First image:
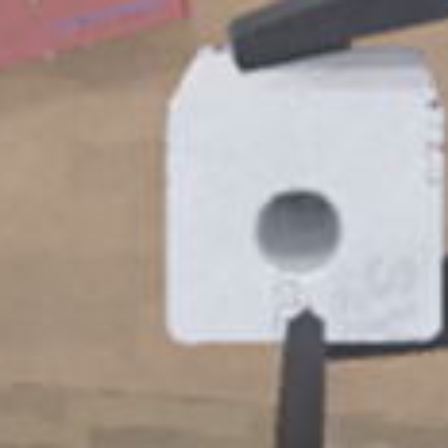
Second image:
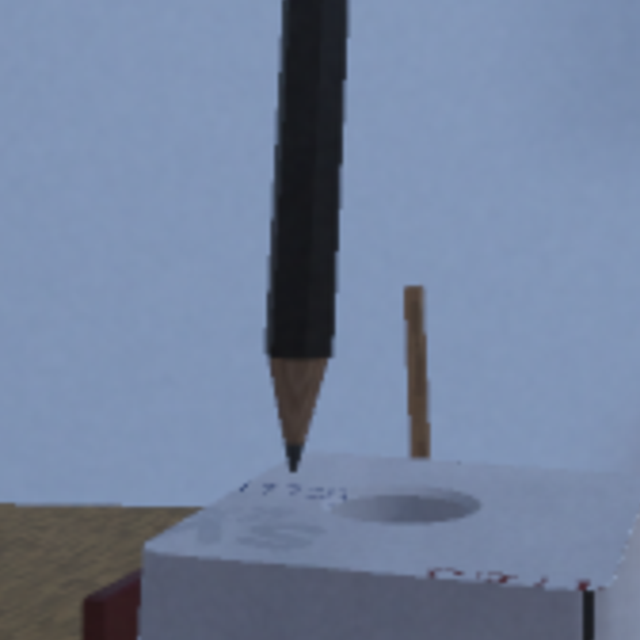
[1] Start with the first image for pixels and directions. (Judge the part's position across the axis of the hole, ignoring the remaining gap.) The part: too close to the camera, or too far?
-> Too far
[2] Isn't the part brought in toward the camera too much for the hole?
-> No
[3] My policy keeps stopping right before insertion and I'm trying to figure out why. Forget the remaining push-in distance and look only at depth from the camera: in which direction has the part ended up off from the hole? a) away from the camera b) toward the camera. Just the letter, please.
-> a
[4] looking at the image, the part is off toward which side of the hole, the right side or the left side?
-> the right side
